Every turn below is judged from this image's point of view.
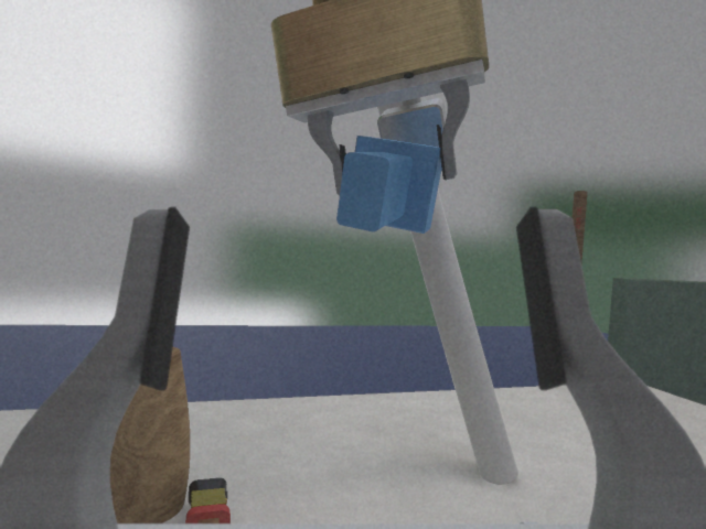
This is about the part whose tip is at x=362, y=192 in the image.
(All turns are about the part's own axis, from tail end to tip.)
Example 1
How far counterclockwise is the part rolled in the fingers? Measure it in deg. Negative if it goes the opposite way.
-19
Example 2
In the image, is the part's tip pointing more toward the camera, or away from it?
Toward
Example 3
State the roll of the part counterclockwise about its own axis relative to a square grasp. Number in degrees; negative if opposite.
-19
